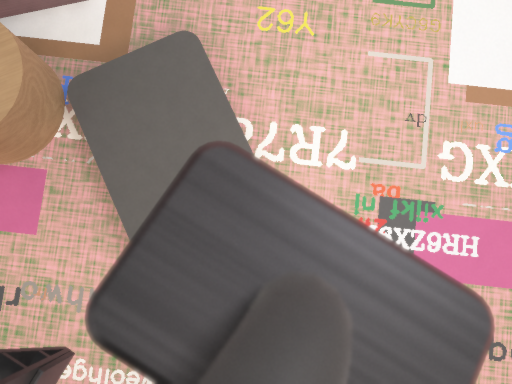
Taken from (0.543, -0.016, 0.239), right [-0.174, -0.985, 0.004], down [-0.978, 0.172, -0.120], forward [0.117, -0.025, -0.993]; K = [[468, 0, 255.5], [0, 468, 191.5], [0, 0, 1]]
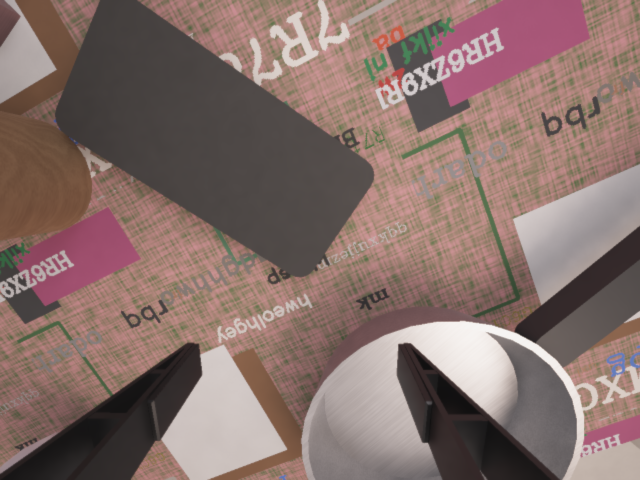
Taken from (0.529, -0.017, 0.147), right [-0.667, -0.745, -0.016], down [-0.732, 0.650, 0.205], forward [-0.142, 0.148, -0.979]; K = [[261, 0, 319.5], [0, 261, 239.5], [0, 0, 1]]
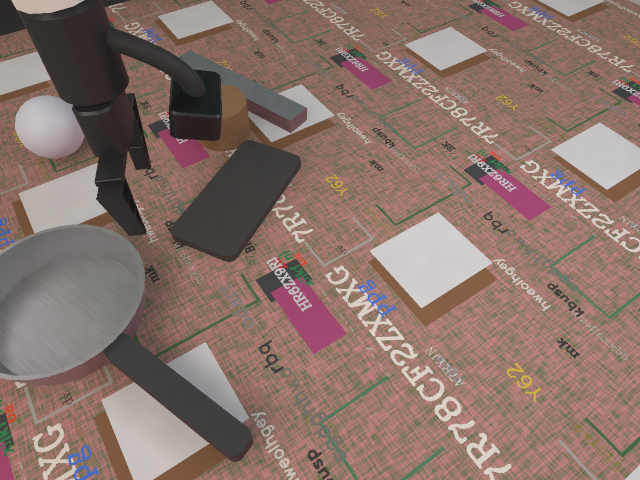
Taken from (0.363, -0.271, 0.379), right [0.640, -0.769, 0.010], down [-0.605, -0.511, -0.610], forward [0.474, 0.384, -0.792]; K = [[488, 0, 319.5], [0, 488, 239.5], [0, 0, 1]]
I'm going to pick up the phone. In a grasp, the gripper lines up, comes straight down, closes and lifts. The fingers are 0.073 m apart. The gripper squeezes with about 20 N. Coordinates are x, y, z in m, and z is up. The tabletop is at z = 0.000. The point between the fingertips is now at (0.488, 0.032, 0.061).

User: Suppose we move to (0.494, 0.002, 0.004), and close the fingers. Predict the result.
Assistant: A finger hits the phone on the way in.

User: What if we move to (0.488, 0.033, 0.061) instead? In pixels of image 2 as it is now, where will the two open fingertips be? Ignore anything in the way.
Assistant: (200, 359) and (395, 360)

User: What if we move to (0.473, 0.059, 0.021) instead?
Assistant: (221, 358) and (355, 358)

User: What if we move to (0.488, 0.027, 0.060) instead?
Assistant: (210, 350) and (405, 350)

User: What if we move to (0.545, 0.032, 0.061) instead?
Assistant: (80, 248) and (292, 247)

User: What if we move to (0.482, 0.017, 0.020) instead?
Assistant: (264, 298) and (404, 298)

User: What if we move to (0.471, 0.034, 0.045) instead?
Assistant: (241, 363) and (406, 363)

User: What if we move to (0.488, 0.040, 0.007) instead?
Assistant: (234, 306) and (360, 306)
